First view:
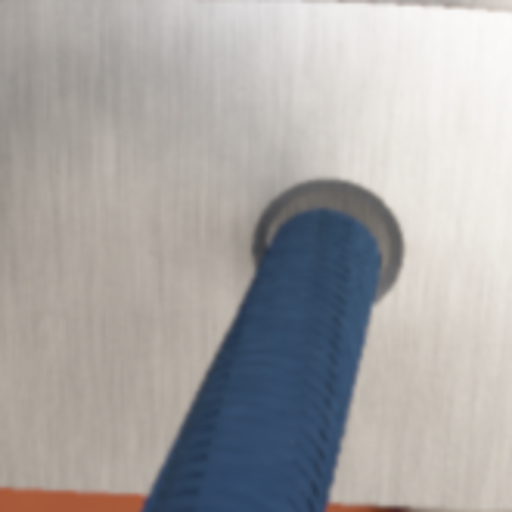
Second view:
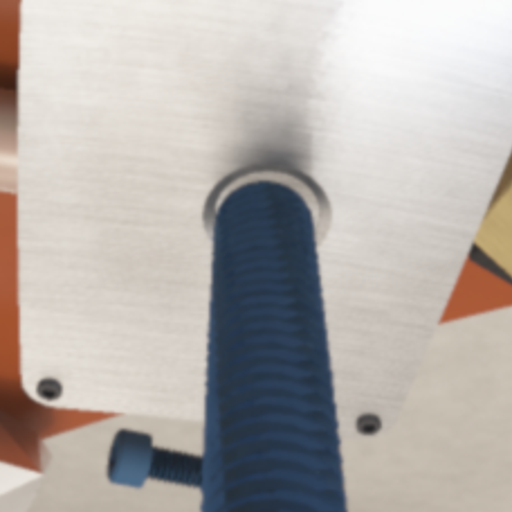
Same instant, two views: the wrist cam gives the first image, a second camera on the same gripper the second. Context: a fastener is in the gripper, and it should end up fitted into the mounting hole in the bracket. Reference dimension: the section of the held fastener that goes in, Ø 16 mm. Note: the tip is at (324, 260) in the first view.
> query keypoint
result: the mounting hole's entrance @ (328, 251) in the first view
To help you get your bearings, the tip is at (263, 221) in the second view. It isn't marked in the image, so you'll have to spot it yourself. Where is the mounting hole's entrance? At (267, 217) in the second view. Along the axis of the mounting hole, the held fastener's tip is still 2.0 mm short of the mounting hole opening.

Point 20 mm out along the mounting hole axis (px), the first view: (328, 307)
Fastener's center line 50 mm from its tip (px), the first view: (262, 436)
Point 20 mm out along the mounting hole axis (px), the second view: (267, 296)
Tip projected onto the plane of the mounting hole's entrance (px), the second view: (263, 214)
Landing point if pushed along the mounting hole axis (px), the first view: (324, 255)
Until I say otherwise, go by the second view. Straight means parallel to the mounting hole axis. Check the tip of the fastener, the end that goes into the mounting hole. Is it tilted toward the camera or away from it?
Away from it
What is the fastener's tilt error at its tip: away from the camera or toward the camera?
The tip is off by 7° away from the camera.
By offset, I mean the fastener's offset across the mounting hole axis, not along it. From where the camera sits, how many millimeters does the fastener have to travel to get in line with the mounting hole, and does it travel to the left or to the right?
0.6 mm, to the right
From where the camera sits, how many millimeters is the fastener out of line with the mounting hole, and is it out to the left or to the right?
0.6 mm, to the left
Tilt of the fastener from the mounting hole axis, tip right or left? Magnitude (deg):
Left, 1 degree
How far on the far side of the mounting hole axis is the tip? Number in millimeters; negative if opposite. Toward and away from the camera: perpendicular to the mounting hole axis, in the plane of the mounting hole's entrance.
-0.6
